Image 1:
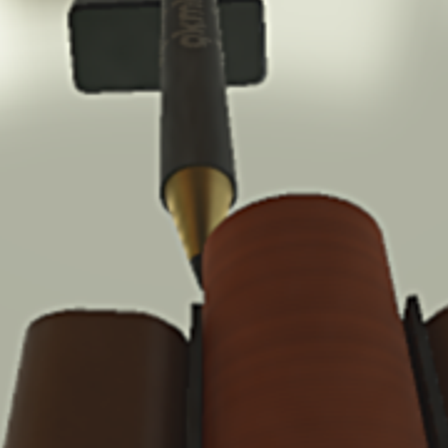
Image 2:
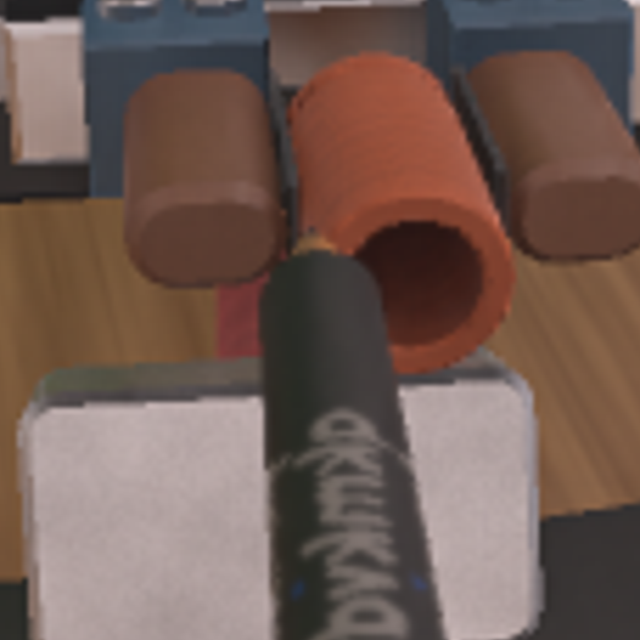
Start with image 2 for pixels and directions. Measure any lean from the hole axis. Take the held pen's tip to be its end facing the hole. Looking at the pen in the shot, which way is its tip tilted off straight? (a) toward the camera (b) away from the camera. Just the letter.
b

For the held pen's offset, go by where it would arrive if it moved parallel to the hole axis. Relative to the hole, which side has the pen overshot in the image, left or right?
Left

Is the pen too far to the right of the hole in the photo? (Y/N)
N

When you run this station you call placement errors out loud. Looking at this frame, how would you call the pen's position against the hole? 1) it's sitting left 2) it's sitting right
1

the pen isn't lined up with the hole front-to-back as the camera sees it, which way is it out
forward, toward the camera

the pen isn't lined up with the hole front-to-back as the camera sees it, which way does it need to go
back, away from the camera

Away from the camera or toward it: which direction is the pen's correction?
Away from the camera.
